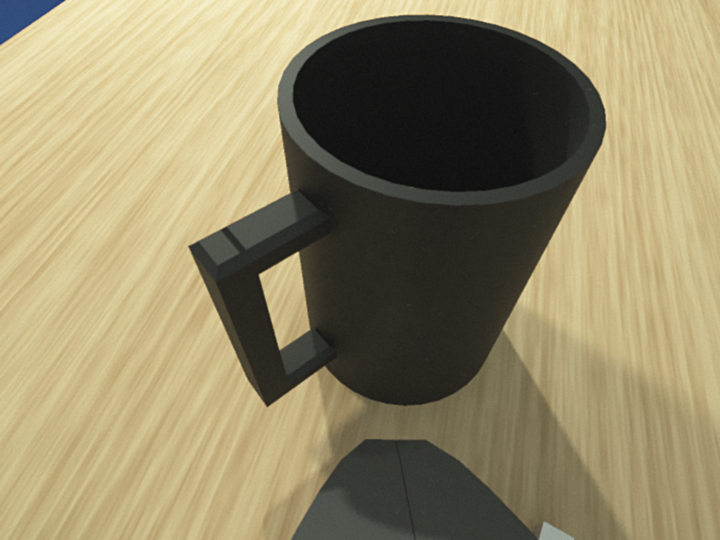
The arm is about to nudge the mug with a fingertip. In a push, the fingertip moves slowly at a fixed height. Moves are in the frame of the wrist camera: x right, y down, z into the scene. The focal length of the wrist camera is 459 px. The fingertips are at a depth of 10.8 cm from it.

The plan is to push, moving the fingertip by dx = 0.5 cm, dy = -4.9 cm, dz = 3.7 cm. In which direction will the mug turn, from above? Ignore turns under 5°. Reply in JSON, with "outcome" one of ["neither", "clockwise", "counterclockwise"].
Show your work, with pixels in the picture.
The push goes from (394, 448) to (401, 246).
In the picture, it goes mostly up.
The center of mass is at (398, 256). Projected to the push's height, it's at (399, 243).
The push's line passes through the center of mass.
Pushing up, through the center of mass, slides it with almost no turn.
Answer: {"outcome": "neither"}
